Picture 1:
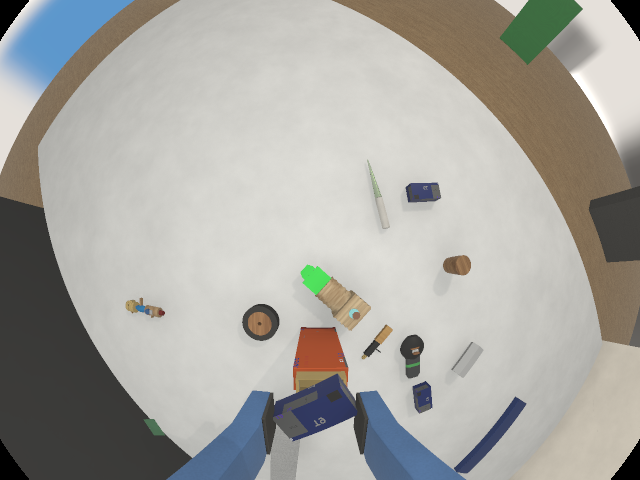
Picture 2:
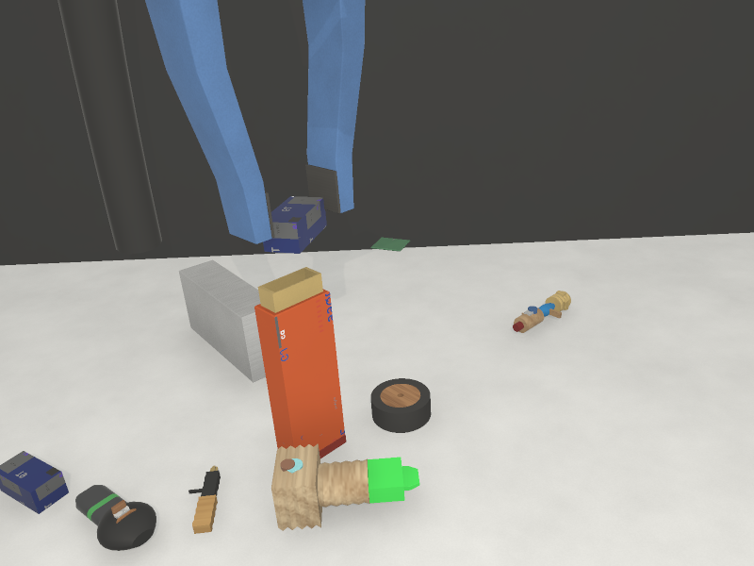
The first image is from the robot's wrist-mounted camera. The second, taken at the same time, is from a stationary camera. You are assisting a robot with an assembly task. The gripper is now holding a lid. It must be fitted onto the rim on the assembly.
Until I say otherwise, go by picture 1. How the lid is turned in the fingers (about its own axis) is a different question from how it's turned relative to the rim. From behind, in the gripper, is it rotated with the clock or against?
against
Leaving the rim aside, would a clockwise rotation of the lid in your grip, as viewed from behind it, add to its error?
No
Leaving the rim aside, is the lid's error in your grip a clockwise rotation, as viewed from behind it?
No
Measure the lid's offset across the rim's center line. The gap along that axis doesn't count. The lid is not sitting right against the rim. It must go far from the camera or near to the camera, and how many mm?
Far from the camera, by 5.3 mm.
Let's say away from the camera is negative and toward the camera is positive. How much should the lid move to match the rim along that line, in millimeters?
-5.3 mm
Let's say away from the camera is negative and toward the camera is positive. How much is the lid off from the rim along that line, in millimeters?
+5.3 mm
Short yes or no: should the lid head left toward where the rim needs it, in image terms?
No
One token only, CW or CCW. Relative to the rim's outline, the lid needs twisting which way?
CW
